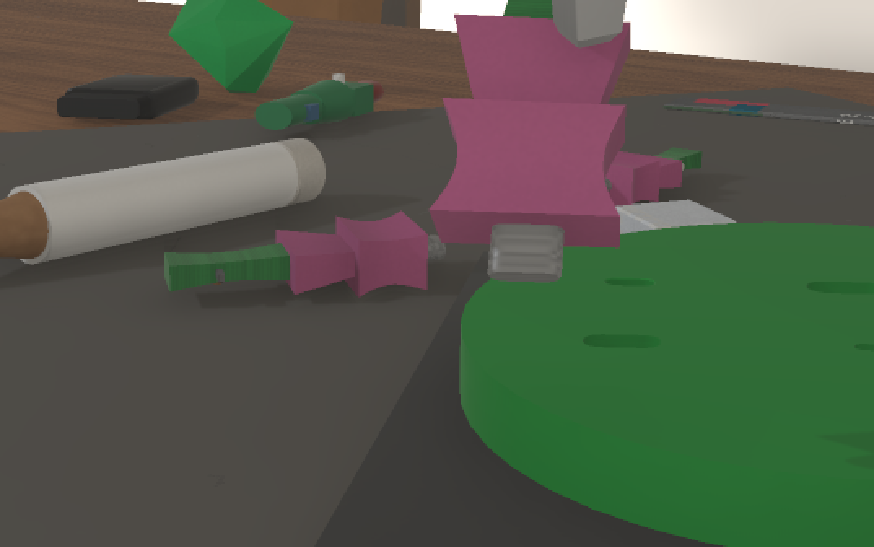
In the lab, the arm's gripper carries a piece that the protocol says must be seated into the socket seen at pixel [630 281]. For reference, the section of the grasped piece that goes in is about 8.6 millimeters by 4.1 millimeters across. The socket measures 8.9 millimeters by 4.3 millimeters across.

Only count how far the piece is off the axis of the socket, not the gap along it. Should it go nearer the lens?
No

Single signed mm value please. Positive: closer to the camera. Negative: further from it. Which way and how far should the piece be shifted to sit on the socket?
-78.0

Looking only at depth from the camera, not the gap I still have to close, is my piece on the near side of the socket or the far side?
It's on the near side.

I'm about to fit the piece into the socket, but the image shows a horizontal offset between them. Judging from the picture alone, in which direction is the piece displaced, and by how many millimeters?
Left, 15.1 mm.

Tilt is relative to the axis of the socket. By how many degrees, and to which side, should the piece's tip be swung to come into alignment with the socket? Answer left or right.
2 degrees, right

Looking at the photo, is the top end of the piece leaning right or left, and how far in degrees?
Right, 2°

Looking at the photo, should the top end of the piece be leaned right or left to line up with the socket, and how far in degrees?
Left, 2°

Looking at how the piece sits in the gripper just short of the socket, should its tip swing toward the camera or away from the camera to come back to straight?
Its tip should swing 33° away from the camera.

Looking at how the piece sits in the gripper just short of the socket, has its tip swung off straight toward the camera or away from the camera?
Its tip has swung 33° toward the camera.

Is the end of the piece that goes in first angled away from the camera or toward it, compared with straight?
toward
